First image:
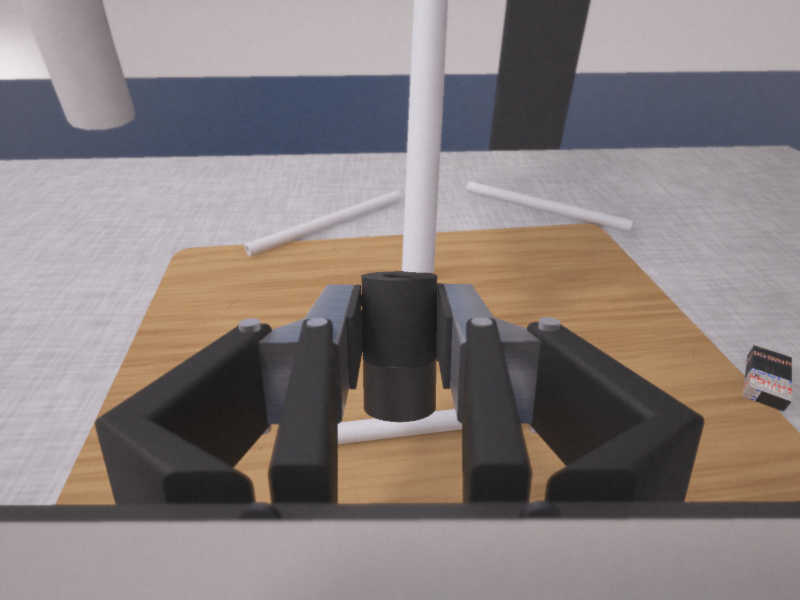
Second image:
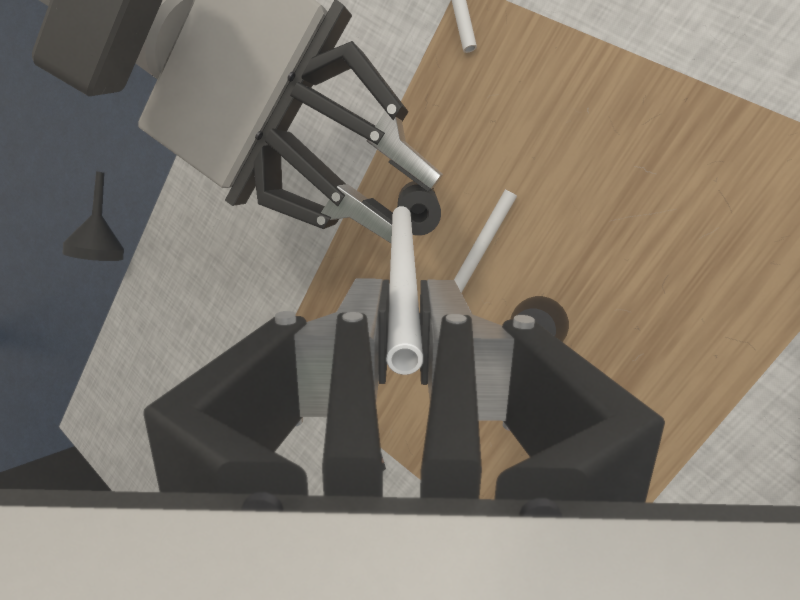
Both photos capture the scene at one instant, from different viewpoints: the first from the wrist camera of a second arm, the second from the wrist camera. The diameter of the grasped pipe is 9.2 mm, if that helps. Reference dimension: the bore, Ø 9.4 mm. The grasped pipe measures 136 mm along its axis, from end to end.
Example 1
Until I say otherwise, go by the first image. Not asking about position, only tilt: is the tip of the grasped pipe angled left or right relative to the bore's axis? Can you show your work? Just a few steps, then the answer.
Tip at (417, 271)
50 mm back along its center line: (426, 89)
If it were straight, that would be at (418, 86)
The difference has a component of 8.7 px right
At about 3.69 px/mm, that's 8.7 / 3.69 = 2.4 mm
Its back end leans asin(2.4 / 50) = 3° that way, so its tip points left
Answer: left

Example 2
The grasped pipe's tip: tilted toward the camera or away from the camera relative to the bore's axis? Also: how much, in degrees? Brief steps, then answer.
Tip at (417, 271)
50 mm back along its center line: (426, 89)
If it were straight, that would be at (418, 86)
The difference has a component of 2.8 px away from the camera
At about 0.99 px/mm, that's 2.8 / 0.99 = 2.8 mm
Its back end leans asin(2.8 / 50) = 3° that way, so its tip points toward the camera
Answer: toward, 3°

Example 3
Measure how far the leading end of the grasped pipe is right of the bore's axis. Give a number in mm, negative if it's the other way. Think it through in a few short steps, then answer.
Tip at (417, 271), bore at (399, 275)
Gap along the axis ≈ 2.0 mm
Pushed straight in, it lands at (417, 278)
Its miss has a component of 18.7 px right
Scale that way ≈ 3.39 px/mm
Offset = 18.7 / 3.39 = 5.5 mm
Answer: 5.5

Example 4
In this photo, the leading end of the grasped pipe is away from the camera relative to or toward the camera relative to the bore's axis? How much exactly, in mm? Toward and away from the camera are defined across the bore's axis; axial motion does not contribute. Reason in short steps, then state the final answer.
Tip at (417, 271), bore at (399, 275)
Gap along the axis ≈ 2.0 mm
Pushed straight in, it lands at (417, 278)
Its miss has a component of 2.9 px toward the camera
Scale that way ≈ 0.42 px/mm
Offset = 2.9 / 0.42 = 6.9 mm
Answer: toward, 6.9 mm
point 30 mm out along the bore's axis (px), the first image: (398, 173)
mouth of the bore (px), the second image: (418, 213)
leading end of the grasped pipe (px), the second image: (401, 215)
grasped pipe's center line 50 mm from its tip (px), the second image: (402, 247)
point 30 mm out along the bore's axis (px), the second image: (420, 226)
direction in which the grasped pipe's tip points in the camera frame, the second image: [0.00, -0.43, 0.90]
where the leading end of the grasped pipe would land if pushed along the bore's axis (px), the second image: (401, 214)

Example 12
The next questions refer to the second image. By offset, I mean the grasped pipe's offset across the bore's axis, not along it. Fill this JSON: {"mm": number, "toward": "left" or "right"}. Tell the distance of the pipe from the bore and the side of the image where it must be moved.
{"mm": 8.8, "toward": "right"}

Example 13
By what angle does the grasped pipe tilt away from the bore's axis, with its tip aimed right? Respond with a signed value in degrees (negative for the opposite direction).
-1
